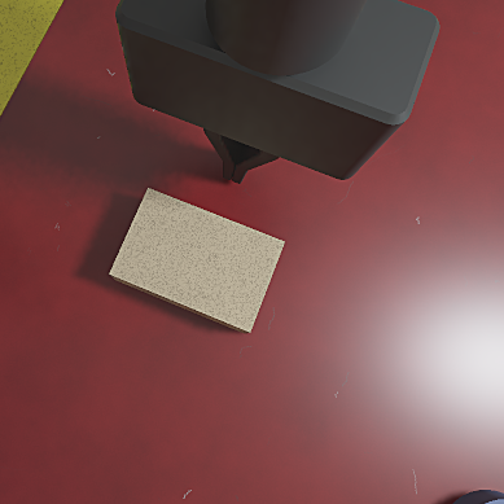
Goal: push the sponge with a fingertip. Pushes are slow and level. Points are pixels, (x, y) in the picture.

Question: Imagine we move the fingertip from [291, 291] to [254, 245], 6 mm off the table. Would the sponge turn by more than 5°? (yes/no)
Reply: yes
